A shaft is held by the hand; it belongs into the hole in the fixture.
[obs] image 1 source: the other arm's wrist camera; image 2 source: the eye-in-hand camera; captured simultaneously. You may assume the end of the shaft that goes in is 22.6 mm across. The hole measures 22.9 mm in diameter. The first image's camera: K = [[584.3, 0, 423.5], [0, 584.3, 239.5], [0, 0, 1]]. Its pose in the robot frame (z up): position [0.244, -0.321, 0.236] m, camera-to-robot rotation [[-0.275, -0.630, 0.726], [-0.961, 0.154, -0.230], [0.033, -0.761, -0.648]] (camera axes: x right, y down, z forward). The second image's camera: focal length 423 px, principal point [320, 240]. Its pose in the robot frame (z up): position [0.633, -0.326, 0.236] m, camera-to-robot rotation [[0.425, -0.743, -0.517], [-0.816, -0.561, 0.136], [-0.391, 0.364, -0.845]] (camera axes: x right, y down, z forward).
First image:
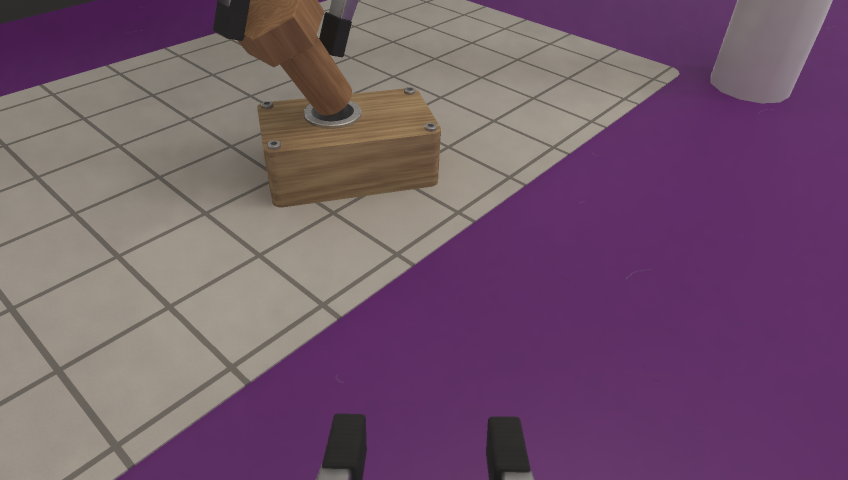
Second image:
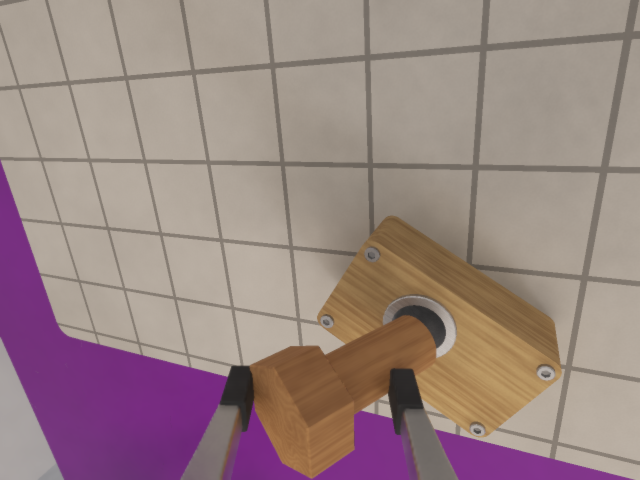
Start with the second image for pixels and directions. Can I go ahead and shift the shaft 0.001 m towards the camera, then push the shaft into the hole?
No. Swing the shaft's rear end 30 deg right and 8 deg towards the camera, pivoting on its tip. Then make that move, and slide it straight in.
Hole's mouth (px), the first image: [332, 110]
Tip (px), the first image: [332, 97]
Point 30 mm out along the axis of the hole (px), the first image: [328, 57]
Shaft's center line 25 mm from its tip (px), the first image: [309, 65]
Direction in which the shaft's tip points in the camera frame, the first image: [0.32, 0.43, 0.84]
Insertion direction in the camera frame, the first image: [-0.03, 0.76, 0.65]
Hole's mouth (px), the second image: [418, 329]
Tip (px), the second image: [414, 341]
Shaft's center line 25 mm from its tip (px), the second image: [368, 367]
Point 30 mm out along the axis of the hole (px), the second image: [401, 374]
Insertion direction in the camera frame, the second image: [0.39, -0.36, 0.85]
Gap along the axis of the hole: 0.008 m
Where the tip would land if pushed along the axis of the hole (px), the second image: [418, 330]
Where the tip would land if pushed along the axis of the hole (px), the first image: [333, 111]
